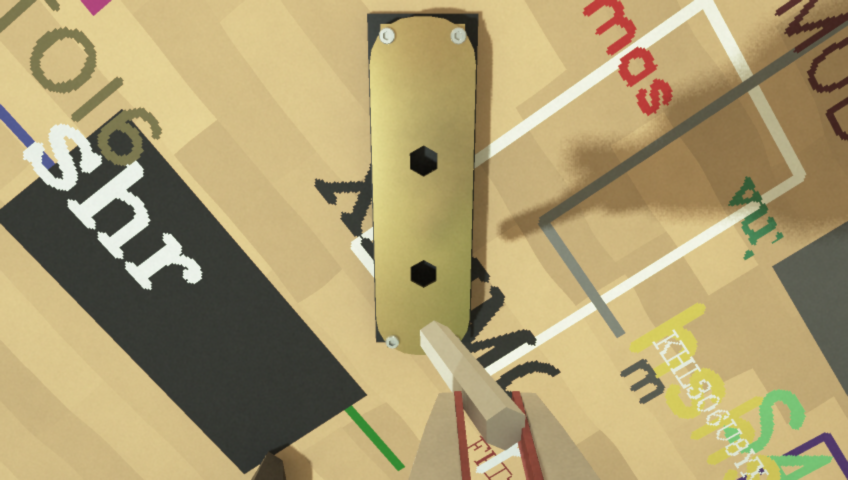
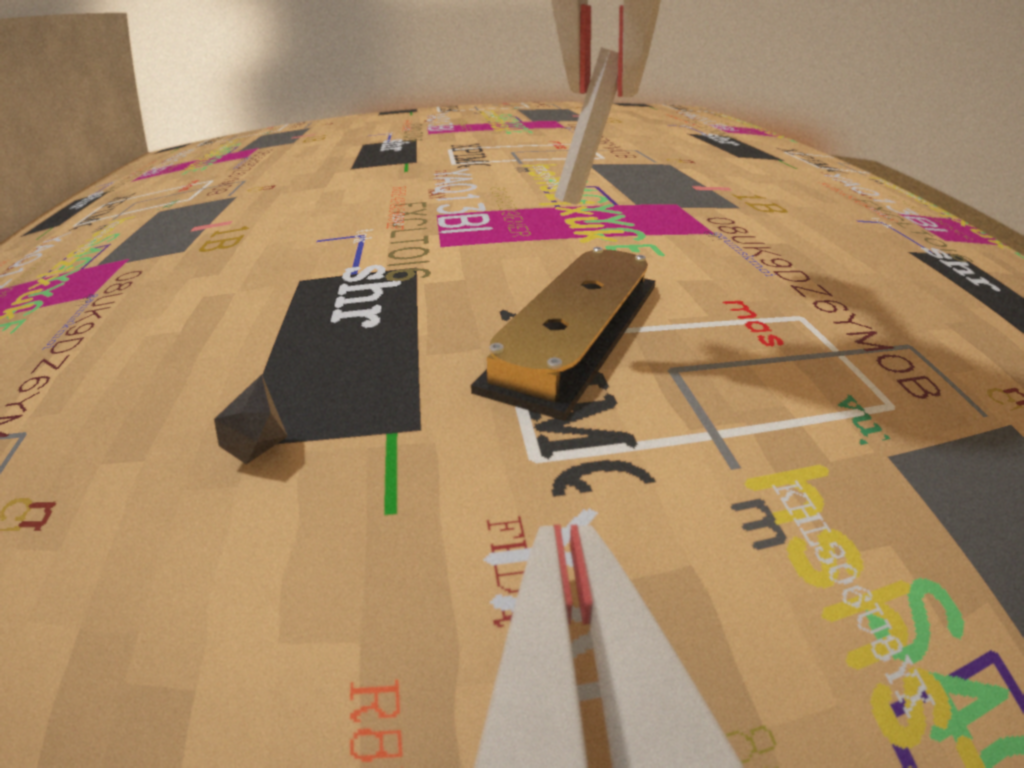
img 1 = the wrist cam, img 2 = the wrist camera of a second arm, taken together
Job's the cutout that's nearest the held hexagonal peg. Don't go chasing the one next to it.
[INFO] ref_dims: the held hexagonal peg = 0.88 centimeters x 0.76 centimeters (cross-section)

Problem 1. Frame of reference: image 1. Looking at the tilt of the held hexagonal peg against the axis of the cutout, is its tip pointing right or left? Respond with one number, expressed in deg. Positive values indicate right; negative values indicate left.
-14

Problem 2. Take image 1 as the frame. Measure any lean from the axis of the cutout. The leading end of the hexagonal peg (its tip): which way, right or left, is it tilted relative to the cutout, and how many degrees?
Left, 14°

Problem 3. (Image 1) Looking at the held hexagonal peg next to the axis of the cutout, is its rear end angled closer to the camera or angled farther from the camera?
Closer

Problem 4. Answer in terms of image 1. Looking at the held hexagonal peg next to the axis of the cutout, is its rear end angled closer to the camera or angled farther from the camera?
Closer
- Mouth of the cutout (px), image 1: (423, 274)
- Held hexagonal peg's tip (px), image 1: (434, 336)
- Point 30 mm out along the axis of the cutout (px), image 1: (423, 310)
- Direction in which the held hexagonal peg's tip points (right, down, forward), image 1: [-0.24, -0.19, 0.95]
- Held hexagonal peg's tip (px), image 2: (567, 199)
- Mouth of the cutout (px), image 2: (555, 324)
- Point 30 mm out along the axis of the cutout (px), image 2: (557, 247)
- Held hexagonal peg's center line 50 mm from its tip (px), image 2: (613, 54)
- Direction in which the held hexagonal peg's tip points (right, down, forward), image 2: [-0.25, 0.79, 0.56]
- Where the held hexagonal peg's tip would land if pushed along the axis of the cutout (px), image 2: (563, 325)
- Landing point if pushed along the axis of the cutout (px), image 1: (432, 272)
